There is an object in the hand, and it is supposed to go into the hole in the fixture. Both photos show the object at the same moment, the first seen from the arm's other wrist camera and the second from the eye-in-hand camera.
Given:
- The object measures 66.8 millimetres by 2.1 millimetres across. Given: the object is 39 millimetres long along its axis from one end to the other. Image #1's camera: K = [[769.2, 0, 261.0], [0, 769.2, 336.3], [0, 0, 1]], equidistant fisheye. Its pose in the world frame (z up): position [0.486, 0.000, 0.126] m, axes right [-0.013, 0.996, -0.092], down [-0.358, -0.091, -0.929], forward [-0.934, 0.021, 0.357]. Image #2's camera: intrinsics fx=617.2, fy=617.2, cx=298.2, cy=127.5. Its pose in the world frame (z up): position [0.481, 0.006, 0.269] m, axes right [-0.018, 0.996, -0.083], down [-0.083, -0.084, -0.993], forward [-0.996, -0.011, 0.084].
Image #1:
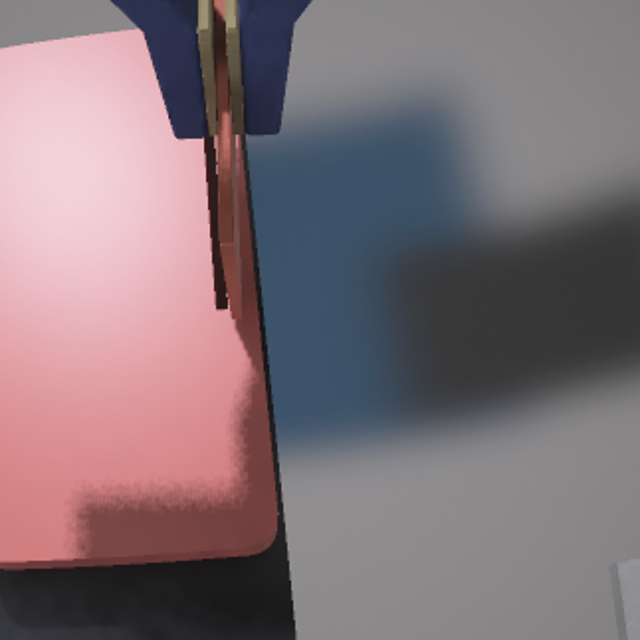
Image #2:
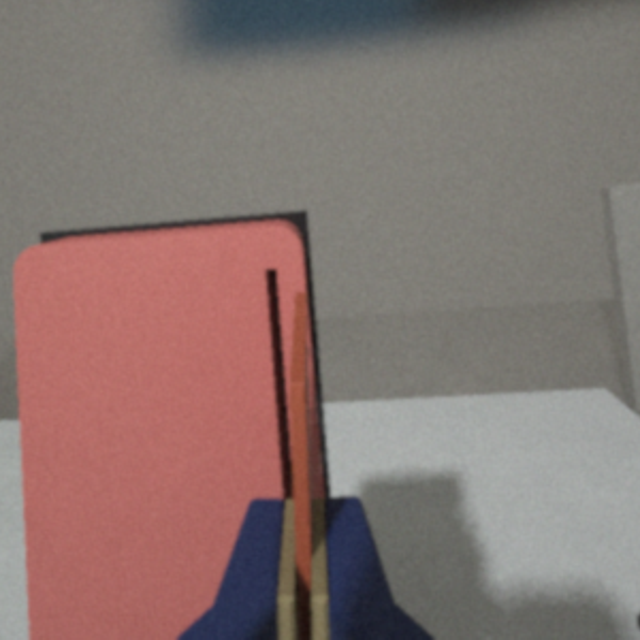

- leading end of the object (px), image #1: (231, 161)
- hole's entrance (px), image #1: (211, 164)
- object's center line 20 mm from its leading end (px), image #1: (227, 111)
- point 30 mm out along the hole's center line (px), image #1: (199, 72)
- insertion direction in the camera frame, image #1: [0.01, 0.36, 0.93]
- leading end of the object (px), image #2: (306, 460)
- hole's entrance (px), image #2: (283, 434)
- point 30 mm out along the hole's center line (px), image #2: (275, 513)
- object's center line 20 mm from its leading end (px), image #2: (306, 530)
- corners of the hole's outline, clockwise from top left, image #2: (265, 271), (276, 270), (303, 604), (291, 605)
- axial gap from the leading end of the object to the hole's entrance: 5.2 mm
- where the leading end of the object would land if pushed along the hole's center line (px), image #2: (306, 449)
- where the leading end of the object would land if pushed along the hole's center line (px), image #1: (232, 175)
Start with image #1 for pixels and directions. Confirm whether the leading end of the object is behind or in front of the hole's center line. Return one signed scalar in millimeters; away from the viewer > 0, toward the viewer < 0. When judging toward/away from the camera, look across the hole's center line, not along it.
-3.3
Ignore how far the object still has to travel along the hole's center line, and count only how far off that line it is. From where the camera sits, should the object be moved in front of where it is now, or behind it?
behind
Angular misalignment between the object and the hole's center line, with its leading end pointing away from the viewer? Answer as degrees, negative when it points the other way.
7
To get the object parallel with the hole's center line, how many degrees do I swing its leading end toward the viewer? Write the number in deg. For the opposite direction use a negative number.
7
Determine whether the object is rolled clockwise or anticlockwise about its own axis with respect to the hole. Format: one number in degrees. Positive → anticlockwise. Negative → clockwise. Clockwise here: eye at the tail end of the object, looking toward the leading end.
-3
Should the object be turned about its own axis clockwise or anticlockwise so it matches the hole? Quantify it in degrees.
3° anticlockwise
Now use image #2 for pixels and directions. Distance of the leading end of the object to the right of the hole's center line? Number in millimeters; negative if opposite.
4.8
